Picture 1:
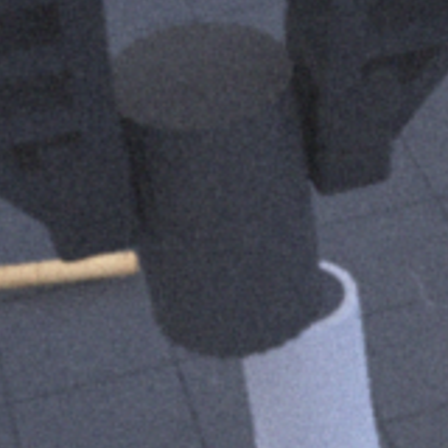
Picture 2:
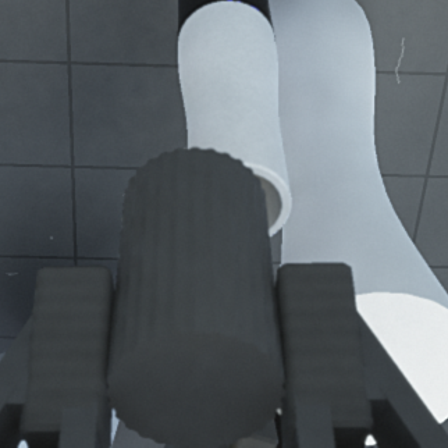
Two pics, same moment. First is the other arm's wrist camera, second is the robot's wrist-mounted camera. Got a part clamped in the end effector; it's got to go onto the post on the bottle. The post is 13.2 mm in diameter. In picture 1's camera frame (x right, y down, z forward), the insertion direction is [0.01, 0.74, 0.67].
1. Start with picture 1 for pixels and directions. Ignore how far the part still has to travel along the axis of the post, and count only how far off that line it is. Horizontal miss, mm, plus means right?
-5.8 mm

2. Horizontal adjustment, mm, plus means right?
5.8 mm

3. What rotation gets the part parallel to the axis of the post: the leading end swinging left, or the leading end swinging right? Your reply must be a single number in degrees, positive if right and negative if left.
0

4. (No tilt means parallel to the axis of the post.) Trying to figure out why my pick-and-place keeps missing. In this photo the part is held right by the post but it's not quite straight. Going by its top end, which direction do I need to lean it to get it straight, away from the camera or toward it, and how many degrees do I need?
Away from the camera, 3°

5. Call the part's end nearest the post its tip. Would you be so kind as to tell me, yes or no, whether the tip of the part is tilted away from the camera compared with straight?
Yes
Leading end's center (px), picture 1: (239, 300)
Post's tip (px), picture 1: (294, 295)
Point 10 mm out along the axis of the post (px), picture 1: (282, 220)
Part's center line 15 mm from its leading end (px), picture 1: (219, 188)
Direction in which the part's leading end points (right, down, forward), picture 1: [-0.01, 0.71, 0.71]
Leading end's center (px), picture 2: (194, 203)
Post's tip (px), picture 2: (239, 206)
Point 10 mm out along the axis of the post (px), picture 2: (244, 259)
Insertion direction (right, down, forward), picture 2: [-0.01, -0.50, 0.87]
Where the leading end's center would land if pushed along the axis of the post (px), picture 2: (194, 200)
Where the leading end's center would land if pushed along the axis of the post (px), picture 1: (239, 304)
